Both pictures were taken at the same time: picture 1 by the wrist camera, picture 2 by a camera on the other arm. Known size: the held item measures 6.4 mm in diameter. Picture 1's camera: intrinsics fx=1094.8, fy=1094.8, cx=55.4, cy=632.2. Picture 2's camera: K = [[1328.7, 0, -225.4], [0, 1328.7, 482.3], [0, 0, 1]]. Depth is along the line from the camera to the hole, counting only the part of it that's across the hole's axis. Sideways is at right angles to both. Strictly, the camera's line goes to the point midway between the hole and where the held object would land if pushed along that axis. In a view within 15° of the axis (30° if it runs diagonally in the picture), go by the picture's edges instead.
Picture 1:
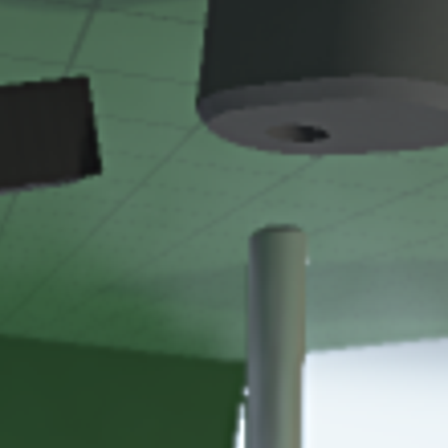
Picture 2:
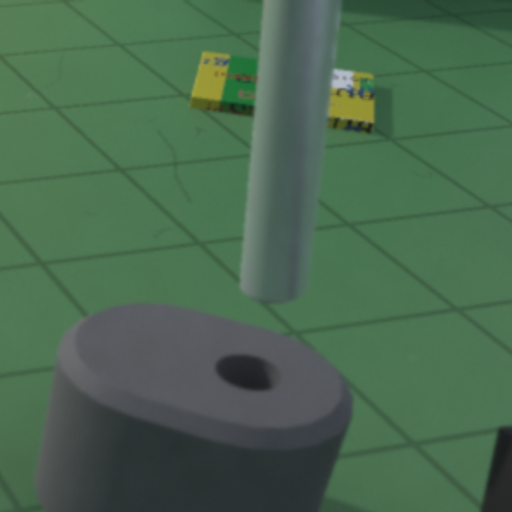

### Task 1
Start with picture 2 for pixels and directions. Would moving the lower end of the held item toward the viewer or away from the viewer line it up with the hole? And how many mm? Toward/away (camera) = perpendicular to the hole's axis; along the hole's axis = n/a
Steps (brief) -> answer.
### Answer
Picture 2: leading end at (273, 291), hole at (248, 372)
Picture 1: leading end at (277, 231), hole at (297, 133)
Let g be the gap along the axis, d the offset away from picture 2's camera, and s the offset to the right in picture 2
s ≈ 0.1 mm
In picture 2 it looks 8.4 mm out along the axis: 0.85 g + 0.52 d = 8.4
In picture 1 it looks -0.7 mm across the axis (right is positive): 0.56 d - 0.83 s = -0.7
Solving: g = 10.6 mm, d = -1.1 mm
Answer: away, 1.1 mm
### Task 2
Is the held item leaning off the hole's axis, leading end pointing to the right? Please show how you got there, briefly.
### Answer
Leading end at (273, 291)
20 mm back along its center line: (292, 98)
If it were straight, that would be at (328, 101)
The difference has a component of 34.9 px to the left
At about 11.47 px/mm, that's 34.9 / 11.47 = 3.0 mm
Its rear end leans asin(3.0 / 20) = 9° that way, so its leading end points to the right
Answer: yes
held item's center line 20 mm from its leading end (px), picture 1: (274, 414)
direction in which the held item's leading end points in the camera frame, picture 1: [0.00, -1.00, -0.09]
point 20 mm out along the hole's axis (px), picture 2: (298, 200)
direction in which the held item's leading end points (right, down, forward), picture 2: [0.13, 0.81, 0.58]
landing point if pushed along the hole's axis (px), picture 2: (248, 377)
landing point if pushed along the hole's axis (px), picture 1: (291, 131)
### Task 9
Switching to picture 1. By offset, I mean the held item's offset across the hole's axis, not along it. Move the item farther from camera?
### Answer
Yes
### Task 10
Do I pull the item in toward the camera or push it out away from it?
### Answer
Push it out away from the camera, 0.8 mm.
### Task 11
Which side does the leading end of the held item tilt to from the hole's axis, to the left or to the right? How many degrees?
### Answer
left, 7 degrees
